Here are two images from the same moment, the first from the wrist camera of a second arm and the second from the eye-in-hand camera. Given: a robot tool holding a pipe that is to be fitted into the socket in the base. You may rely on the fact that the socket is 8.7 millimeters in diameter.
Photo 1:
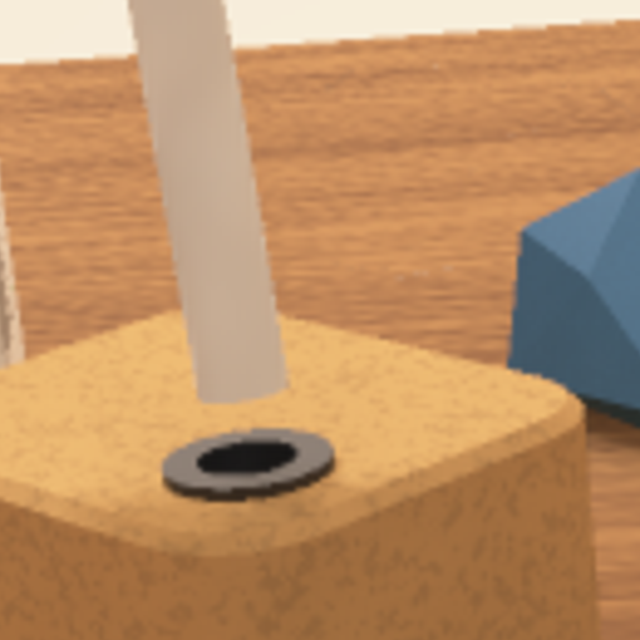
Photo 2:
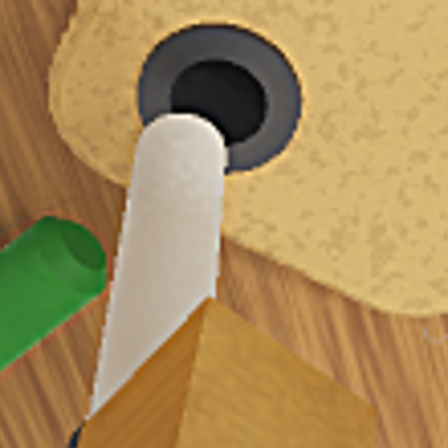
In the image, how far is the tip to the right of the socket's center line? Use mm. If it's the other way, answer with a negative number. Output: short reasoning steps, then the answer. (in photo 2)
Tip at (181,154), socket at (218,103)
Gap along the axis ≈ 6.7 mm
Pushed straight in, it lands at (191,116)
Its miss has a component of 23.5 px to the left
Scale that way ≈ 11.45 px/mm
Offset = 23.5 / 11.45 = 2.1 mm
=> -2.1
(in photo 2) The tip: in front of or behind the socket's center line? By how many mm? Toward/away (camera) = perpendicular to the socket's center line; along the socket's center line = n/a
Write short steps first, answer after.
Photo 2: tip at (181,154), socket at (218,103)
Photo 1: tip at (243,392), socket at (247,457)
Let g be the gap along the axis, d the offset away from photo 2's camera, and s the offset to the right in photo 2
s ≈ -2.0 mm
In photo 2 it looks 5.0 mm out along the axis: 0.49 g + 0.87 d + 0.01 s = 5.0
In photo 1 it looks 5.4 mm out along the axis: 0.94 g - 0.2 d + 0.26 s = 5.4
Solving: g = 6.7 mm, d = 2.0 mm
=> Behind, 2.0 mm
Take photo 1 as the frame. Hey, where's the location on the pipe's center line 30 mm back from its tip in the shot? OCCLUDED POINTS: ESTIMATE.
(180,27)
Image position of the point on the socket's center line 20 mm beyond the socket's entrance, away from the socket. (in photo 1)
(219,227)
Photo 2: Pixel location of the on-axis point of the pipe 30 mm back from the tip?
(159,331)
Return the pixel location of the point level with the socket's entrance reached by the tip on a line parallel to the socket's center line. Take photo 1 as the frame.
(253,468)
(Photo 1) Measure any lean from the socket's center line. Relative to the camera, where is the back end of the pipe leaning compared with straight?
Away from the camera
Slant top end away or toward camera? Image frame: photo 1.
toward
